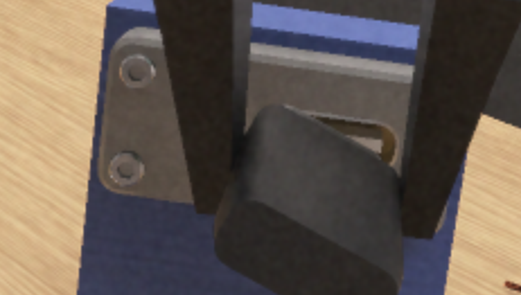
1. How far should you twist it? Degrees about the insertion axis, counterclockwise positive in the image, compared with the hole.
+22

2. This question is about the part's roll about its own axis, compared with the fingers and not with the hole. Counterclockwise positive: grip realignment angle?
+24°

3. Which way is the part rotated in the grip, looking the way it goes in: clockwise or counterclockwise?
clockwise

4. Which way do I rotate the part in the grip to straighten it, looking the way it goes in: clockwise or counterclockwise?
counterclockwise

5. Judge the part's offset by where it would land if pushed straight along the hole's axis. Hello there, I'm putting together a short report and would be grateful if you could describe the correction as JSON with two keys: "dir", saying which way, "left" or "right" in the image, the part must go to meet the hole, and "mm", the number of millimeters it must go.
{"dir": "right", "mm": 1.6}

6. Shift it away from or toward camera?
Away
